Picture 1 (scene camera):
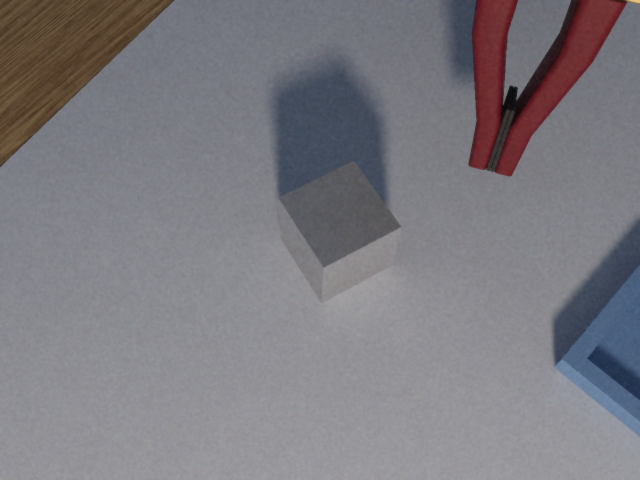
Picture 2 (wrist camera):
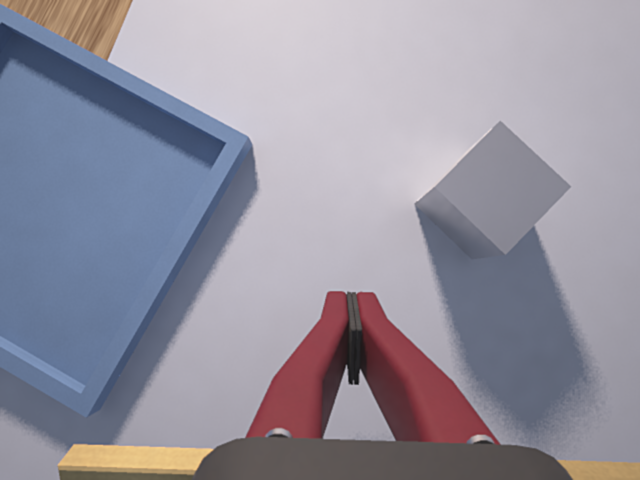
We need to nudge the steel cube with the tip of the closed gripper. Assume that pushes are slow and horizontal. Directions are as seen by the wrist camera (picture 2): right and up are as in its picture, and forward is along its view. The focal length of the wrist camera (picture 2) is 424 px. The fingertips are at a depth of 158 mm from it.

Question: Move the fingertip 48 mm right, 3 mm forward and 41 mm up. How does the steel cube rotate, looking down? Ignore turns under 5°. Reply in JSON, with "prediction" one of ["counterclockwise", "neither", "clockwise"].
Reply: {"prediction": "neither"}

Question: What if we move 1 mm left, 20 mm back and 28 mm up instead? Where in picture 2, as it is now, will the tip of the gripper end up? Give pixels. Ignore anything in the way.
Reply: (350, 239)
